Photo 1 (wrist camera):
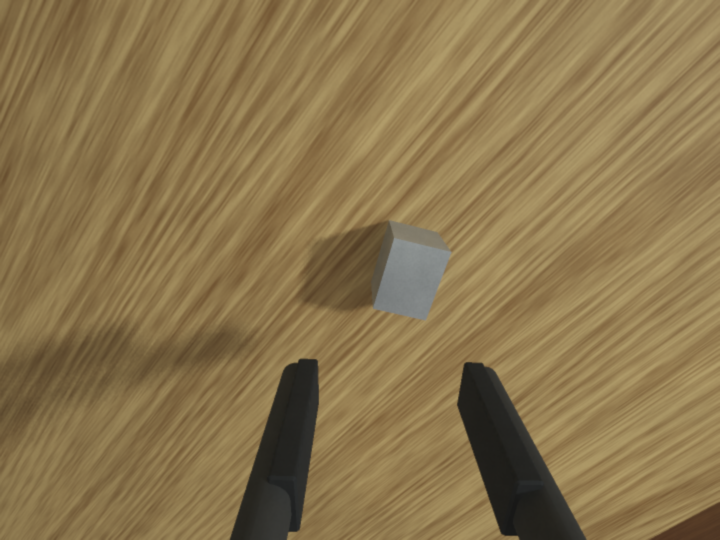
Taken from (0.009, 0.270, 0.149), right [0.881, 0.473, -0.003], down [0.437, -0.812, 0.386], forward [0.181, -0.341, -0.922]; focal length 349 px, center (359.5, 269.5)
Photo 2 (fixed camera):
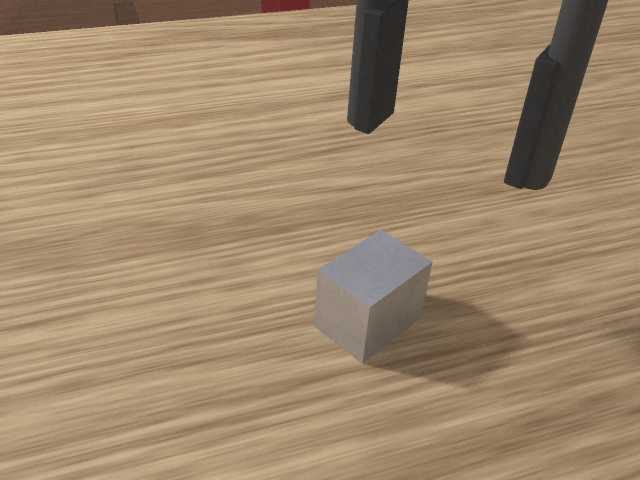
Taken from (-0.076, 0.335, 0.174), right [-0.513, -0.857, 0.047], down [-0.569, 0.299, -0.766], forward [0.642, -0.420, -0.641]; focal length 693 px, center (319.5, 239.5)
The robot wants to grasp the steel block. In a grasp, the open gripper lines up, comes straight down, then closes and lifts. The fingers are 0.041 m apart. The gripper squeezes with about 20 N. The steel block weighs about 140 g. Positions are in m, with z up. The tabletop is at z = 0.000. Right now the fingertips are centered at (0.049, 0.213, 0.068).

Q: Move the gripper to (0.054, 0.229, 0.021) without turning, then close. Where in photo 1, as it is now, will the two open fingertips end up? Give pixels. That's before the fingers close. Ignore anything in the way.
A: (360, 276) and (463, 278)

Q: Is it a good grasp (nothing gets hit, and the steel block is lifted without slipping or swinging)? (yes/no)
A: yes

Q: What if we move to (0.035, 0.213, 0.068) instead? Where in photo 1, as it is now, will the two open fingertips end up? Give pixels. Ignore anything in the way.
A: (272, 361) and (417, 364)

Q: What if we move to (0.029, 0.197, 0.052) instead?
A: (248, 357) and (370, 360)

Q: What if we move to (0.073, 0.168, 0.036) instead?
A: (332, 424) and (426, 425)

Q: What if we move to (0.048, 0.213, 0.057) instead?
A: (320, 355) and (448, 358)
